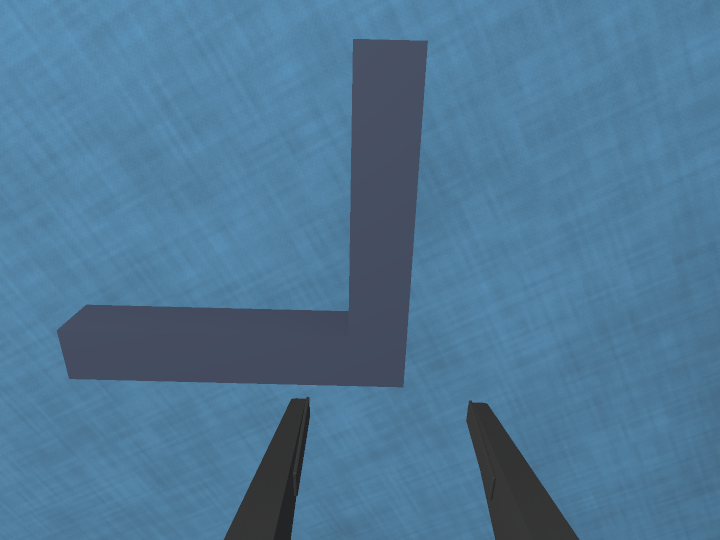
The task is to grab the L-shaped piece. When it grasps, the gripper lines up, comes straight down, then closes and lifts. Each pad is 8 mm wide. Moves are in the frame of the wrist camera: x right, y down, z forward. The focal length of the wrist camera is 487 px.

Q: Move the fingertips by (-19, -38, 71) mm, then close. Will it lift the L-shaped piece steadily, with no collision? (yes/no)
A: no
